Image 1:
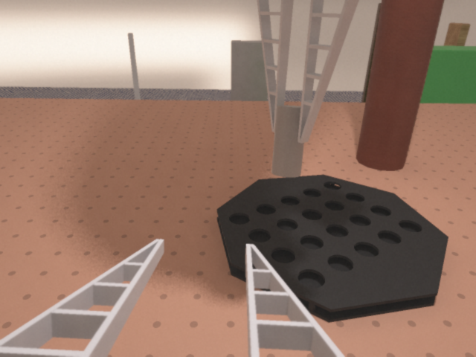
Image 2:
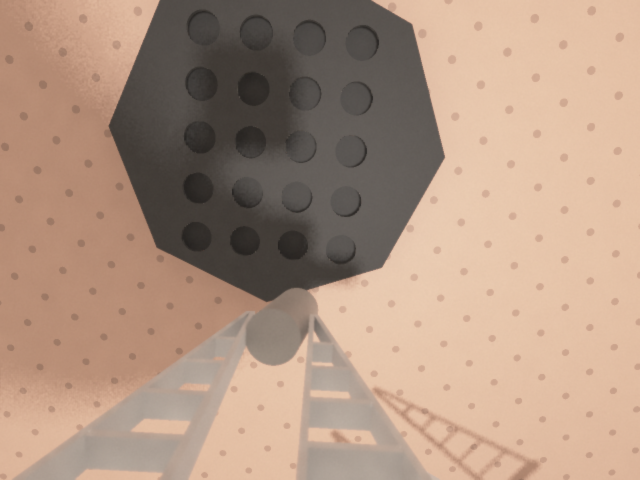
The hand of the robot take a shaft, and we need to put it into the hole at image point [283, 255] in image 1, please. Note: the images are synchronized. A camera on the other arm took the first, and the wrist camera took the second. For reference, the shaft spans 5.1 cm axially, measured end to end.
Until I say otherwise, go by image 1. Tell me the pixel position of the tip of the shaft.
x=286, y=173
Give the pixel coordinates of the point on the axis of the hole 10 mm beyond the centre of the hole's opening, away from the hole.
x=284, y=246
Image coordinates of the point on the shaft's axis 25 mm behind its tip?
x=289, y=141
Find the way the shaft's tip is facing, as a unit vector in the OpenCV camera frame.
[-0.05, 0.96, 0.26]
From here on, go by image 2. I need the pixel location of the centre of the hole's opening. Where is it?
x=292, y=245
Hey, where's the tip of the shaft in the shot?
x=297, y=309
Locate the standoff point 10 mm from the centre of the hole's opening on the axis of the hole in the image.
x=291, y=248
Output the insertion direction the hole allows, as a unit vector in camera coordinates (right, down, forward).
[0.01, -0.18, 0.98]
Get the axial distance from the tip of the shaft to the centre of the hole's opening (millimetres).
91.7
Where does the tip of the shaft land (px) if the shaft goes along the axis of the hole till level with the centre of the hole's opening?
x=304, y=265
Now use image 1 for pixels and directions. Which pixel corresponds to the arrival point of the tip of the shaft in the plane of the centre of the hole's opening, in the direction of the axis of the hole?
x=278, y=267
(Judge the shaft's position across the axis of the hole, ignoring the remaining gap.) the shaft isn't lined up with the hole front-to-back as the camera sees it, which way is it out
forward, toward the camera
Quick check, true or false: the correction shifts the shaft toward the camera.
False
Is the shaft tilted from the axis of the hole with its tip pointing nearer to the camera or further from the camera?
nearer
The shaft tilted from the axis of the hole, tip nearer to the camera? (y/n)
yes
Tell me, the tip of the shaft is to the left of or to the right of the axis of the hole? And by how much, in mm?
3.7 mm left
